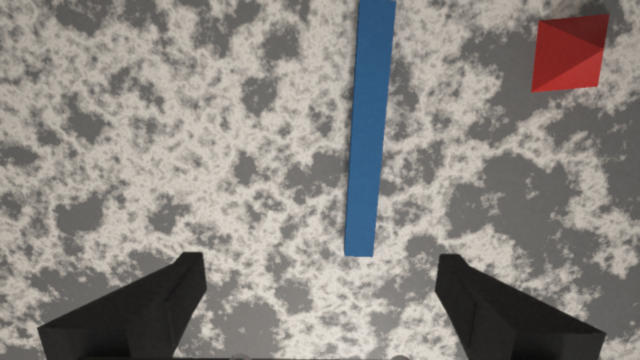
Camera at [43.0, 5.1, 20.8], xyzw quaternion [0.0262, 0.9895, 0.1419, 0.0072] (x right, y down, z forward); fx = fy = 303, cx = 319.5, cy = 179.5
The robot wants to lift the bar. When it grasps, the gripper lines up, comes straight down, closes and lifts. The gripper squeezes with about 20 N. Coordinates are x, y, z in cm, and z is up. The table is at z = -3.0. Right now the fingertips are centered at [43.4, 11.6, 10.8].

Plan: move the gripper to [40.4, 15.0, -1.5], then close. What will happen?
The fingers miss it, and close on air.

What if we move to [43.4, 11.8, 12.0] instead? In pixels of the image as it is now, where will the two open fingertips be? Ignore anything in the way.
[193, 297] and [449, 299]
